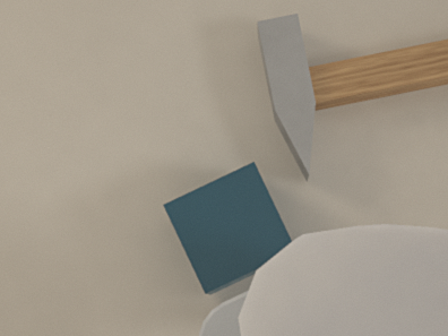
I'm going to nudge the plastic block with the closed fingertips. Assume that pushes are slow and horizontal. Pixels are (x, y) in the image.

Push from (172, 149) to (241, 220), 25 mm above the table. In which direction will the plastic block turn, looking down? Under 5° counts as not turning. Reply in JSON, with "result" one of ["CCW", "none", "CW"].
{"result": "CW"}
